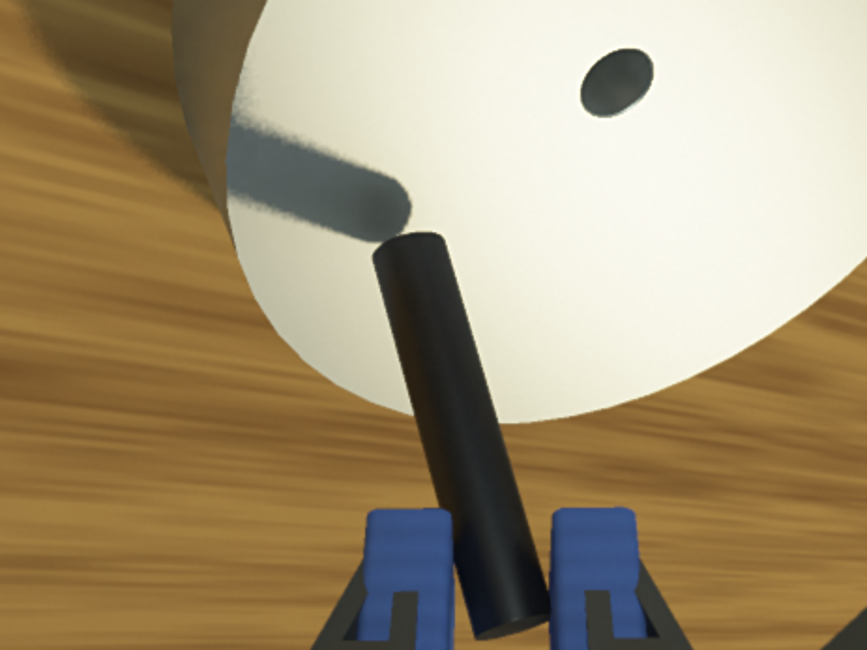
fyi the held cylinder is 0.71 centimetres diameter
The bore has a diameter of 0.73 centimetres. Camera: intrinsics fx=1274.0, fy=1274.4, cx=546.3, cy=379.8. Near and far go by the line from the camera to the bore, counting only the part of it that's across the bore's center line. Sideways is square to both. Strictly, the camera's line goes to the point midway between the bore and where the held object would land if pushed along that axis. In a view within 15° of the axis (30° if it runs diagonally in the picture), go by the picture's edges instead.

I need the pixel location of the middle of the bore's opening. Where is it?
[617, 83]
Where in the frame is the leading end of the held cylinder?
[408, 250]
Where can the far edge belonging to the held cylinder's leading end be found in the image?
[423, 262]
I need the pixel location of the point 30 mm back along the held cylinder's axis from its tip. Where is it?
[495, 556]
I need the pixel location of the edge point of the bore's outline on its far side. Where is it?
[629, 108]
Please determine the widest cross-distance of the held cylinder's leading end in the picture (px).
76 px
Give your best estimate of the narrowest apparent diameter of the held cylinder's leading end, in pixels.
33 px
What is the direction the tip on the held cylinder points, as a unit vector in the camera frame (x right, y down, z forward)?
[-0.28, -0.91, 0.32]
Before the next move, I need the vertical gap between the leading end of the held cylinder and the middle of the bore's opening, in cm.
0.33 cm
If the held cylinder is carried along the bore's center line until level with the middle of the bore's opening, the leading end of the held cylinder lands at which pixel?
[397, 227]
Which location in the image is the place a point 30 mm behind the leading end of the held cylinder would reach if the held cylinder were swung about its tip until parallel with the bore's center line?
[535, 495]
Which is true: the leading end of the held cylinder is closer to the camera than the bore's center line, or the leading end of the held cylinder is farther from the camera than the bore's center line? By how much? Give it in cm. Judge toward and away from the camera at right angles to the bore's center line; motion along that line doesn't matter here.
farther, 0.03 cm
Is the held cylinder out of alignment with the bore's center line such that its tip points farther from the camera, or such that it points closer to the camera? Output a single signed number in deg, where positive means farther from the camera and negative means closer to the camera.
-16
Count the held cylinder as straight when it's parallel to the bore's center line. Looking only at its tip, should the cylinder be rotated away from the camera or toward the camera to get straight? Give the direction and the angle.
Away from the camera, 16°
